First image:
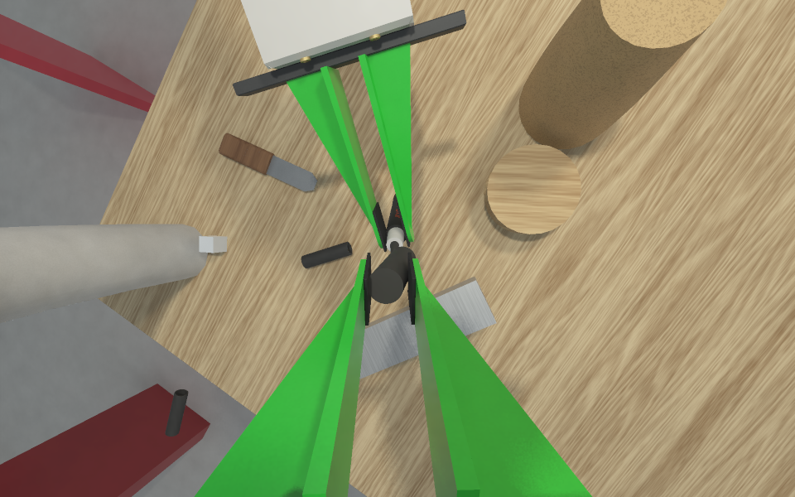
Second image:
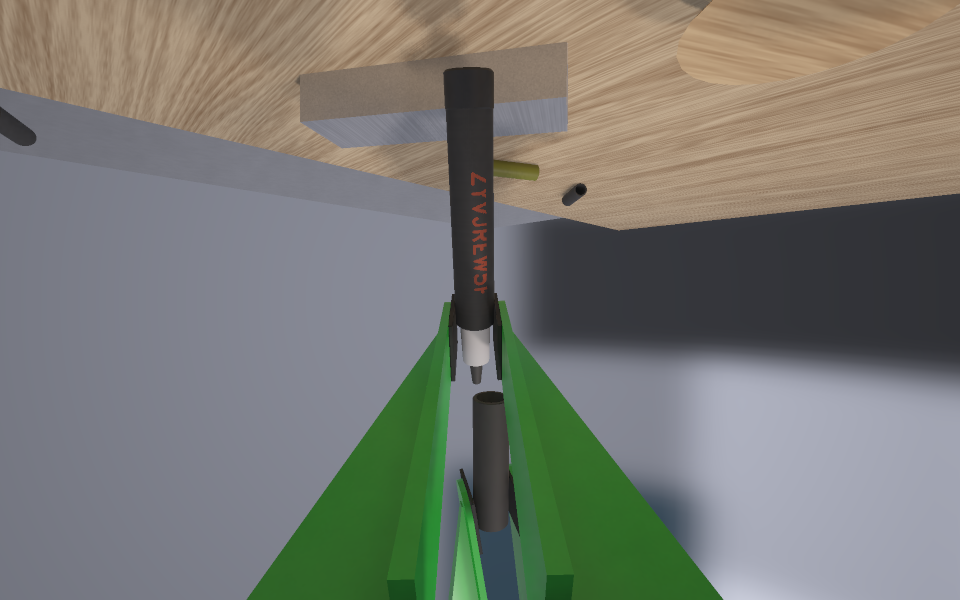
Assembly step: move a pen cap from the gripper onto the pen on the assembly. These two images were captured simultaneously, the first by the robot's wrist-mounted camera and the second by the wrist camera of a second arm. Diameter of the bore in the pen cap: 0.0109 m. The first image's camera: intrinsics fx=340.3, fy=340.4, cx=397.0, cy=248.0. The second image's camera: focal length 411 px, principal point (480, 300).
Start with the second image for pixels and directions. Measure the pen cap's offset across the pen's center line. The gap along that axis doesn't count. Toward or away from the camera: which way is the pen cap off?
Away from the camera

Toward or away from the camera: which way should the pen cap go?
Toward the camera

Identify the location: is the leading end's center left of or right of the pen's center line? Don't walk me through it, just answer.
Right

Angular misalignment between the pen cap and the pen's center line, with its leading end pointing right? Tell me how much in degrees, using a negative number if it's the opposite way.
1

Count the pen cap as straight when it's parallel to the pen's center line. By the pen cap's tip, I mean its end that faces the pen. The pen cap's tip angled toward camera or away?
away
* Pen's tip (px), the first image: (393, 252)
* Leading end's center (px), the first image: (402, 259)
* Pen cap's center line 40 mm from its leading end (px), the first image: (389, 279)
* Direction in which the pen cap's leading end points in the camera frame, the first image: [0.15, -0.17, 0.97]
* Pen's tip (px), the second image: (476, 381)
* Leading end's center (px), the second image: (491, 397)
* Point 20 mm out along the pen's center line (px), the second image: (477, 426)
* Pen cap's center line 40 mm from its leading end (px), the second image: (490, 497)
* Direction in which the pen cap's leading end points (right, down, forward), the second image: [0.00, -0.99, -0.13]
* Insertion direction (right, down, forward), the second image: [-0.02, -0.92, -0.40]
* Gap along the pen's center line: 7.9 mm
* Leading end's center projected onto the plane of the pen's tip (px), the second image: (490, 379)
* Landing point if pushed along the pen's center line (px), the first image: (403, 252)
